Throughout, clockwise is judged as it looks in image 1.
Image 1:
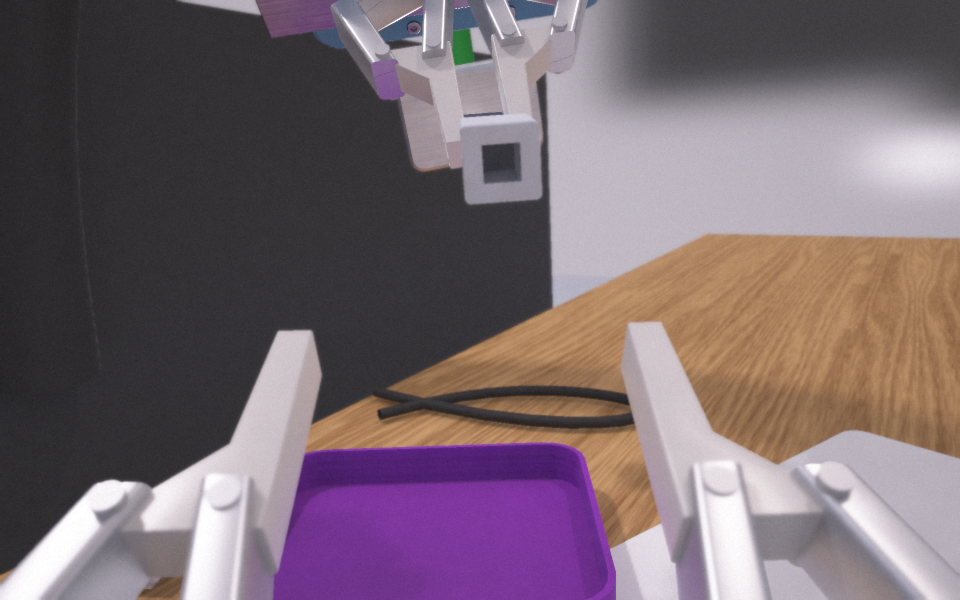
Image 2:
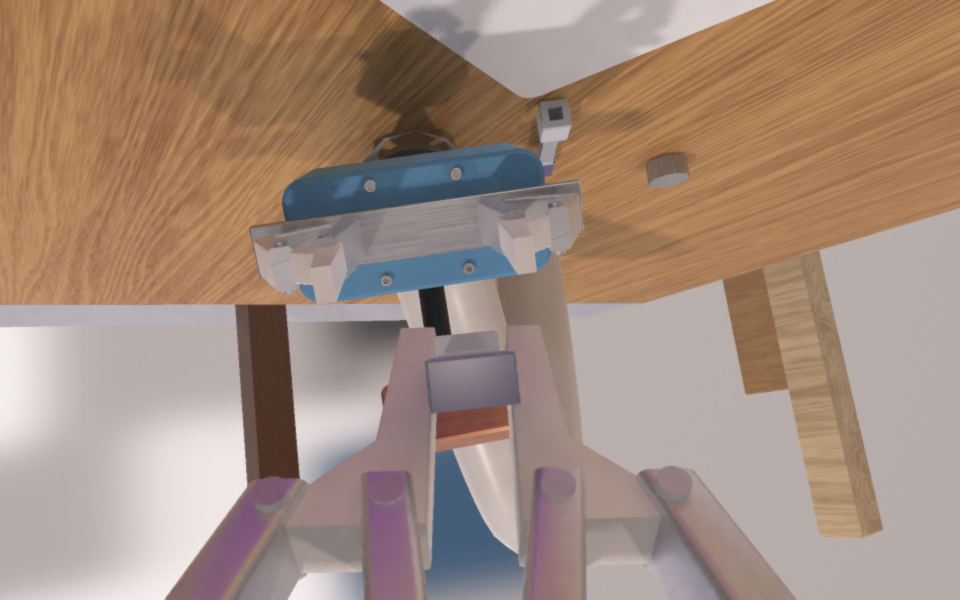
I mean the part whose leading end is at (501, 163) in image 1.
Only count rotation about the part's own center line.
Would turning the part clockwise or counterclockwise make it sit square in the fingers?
counterclockwise

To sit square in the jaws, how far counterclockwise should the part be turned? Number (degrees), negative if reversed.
5

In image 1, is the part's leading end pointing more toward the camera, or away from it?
toward
